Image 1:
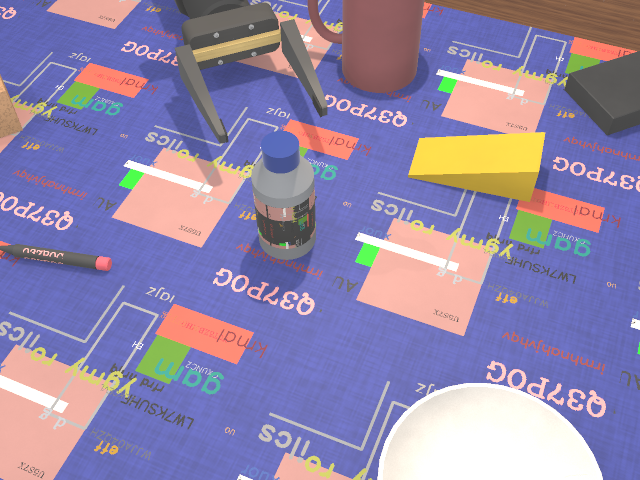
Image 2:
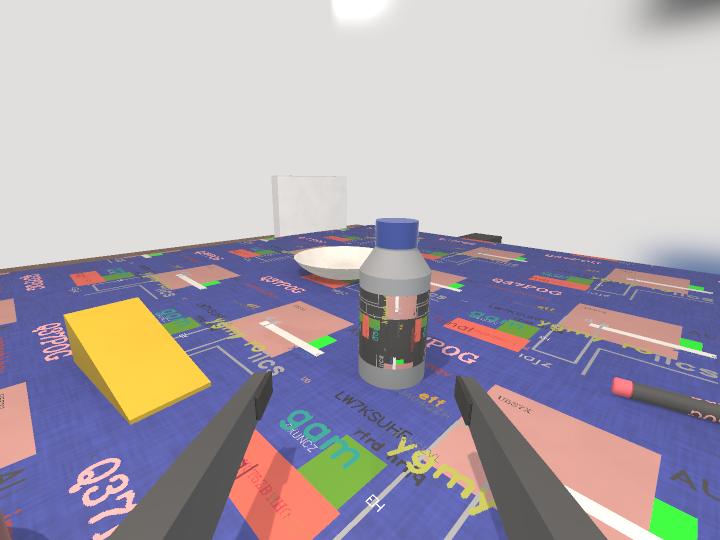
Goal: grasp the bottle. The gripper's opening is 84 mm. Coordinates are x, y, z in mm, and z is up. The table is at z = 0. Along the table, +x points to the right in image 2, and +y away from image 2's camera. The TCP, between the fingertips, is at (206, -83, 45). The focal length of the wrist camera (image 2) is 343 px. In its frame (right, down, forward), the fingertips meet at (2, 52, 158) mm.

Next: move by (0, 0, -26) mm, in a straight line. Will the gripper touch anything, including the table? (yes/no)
yes

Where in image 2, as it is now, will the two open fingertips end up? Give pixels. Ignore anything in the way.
(275, 429) and (450, 433)

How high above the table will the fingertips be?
19 mm

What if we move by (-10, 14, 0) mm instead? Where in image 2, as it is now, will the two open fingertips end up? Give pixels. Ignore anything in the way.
(259, 364) and (427, 368)
